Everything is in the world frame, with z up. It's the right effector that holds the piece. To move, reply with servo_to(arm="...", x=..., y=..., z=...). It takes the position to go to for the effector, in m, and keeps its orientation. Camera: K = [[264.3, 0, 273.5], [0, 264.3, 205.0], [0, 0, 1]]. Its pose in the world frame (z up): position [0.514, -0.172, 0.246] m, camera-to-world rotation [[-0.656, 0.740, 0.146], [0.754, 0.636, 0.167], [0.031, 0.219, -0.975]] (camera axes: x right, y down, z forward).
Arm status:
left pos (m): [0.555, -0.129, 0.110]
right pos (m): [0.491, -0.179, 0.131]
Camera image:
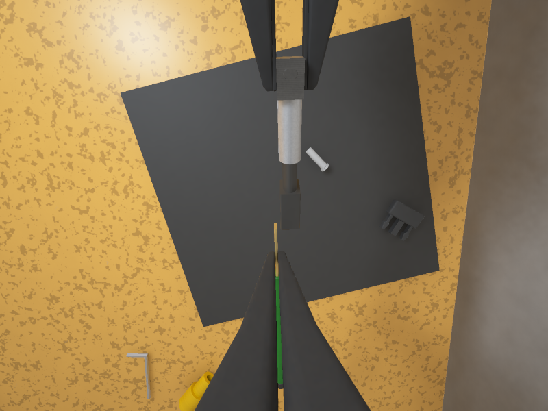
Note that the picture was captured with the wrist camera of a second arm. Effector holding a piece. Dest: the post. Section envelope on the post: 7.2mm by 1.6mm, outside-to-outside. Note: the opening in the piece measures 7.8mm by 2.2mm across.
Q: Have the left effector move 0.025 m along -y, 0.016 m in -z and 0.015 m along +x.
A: servo_to(arm="left", x=0.570, y=-0.154, z=0.094)
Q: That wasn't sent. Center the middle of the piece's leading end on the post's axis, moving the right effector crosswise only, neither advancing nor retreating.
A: servo_to(arm="right", x=0.497, y=-0.184, z=0.133)
